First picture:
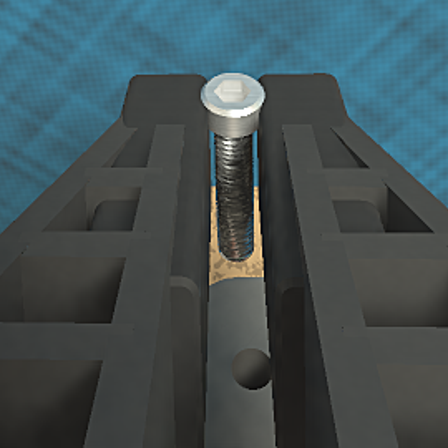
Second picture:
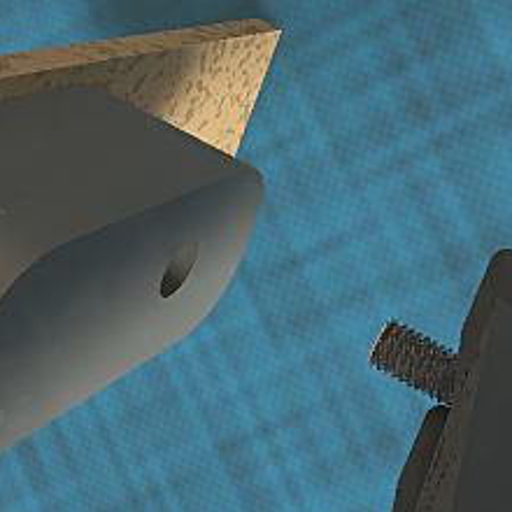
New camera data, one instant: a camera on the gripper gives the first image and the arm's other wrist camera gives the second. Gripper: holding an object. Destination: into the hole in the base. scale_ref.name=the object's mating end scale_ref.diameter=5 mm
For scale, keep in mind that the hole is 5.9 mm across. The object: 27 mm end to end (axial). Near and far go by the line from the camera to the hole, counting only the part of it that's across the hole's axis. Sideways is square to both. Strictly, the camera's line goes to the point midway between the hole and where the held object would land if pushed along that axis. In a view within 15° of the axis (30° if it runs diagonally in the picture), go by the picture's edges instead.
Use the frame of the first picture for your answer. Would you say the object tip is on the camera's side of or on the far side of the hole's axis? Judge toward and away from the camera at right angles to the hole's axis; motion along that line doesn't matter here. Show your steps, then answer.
The first picture: tip at (235, 247), hole at (252, 368)
The second picture: tip at (380, 340), hole at (179, 269)
Let g be the gap along the axis, d the offset away from the first picture's camera, and s the offset to the right in the first picture
s ≈ -2.0 mm
In the first picture it looks 13.6 mm out along the axis: 0.55 g + 0.84 d + 0.01 s = 13.6
In the second picture it looks 19.5 mm out along the axis: 0.93 g + 0.32 d + 0.17 s = 19.5
Solving: g = 20.3 mm, d = 2.9 mm
=> far side
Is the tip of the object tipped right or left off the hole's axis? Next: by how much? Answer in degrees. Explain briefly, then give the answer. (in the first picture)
Tip at (235, 247)
20 mm back along its center line: (233, 132)
If it were straight, that would be at (233, 132)
The difference has a component of 0.0 px right
At about 8.05 px/mm, that's 0.0 / 8.05 = 0.0 mm
Its tail end leans asin(0.0 / 20) = 0° that way
=> 0°
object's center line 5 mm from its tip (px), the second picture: (426, 365)
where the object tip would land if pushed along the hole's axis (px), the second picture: (202, 243)
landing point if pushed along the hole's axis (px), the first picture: (238, 347)
